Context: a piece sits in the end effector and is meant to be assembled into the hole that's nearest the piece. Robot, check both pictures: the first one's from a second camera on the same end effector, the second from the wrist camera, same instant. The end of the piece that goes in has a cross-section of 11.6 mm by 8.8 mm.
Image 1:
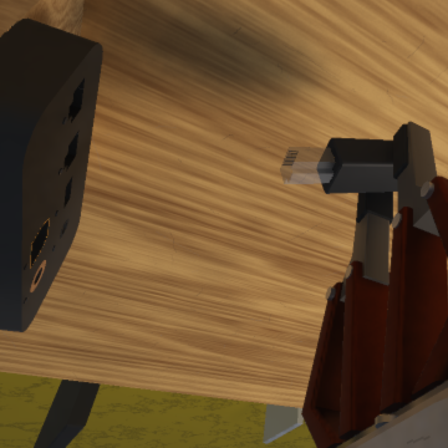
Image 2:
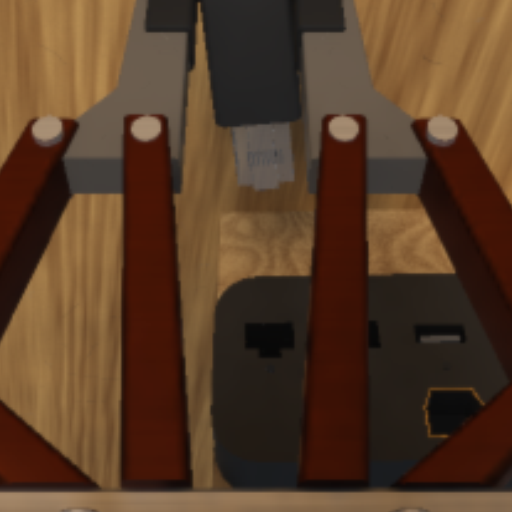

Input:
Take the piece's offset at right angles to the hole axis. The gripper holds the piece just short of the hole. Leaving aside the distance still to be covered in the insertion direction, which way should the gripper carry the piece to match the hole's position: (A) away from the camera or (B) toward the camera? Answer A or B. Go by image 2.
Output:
A
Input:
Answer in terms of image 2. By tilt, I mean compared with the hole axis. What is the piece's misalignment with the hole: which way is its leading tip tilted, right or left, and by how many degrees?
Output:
Right, 5 degrees
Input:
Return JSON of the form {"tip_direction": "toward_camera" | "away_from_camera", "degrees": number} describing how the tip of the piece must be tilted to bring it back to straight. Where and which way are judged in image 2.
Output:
{"tip_direction": "away_from_camera", "degrees": 18}
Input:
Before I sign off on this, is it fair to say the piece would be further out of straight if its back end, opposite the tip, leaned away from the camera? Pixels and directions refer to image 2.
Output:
Yes
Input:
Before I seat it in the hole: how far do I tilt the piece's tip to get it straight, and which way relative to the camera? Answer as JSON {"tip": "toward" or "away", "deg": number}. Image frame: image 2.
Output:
{"tip": "away", "deg": 18}
